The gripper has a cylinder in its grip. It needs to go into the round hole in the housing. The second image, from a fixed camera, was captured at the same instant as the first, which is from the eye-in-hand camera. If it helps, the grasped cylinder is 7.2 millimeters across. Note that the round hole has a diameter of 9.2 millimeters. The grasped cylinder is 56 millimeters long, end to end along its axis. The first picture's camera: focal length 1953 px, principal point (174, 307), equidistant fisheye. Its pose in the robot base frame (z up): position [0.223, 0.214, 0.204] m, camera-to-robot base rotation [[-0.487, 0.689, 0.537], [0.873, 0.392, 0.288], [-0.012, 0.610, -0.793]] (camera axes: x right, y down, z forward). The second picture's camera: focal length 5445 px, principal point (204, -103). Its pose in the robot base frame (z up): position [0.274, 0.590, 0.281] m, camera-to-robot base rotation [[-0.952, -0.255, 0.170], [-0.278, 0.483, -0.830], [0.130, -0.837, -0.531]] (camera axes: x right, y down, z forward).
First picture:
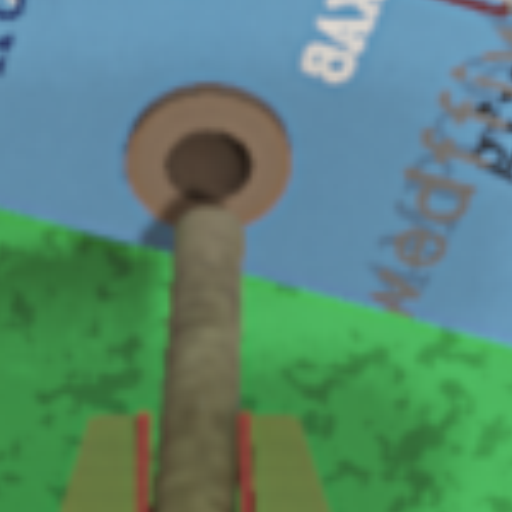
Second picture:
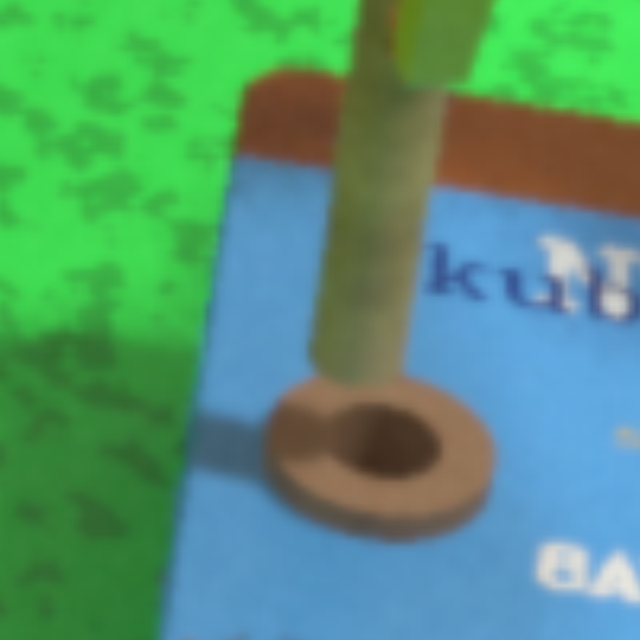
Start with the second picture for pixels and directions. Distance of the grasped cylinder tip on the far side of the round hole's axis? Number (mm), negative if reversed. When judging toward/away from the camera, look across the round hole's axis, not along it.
-1
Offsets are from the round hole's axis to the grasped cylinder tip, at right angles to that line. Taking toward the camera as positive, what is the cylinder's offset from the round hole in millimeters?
1 mm
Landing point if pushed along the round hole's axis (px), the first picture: (209, 192)
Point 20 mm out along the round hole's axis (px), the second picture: (422, 224)
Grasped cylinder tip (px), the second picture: (355, 359)
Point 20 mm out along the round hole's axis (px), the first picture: (209, 281)
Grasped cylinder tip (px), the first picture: (209, 235)
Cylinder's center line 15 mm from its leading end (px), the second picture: (381, 189)
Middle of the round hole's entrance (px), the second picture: (381, 441)
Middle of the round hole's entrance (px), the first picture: (208, 166)
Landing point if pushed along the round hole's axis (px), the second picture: (340, 443)
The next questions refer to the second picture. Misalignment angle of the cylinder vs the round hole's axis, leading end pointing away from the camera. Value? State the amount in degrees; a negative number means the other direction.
-2
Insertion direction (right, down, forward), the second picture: [-0.13, 0.84, 0.53]
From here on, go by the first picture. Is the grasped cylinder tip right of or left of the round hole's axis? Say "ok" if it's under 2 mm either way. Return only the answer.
ok
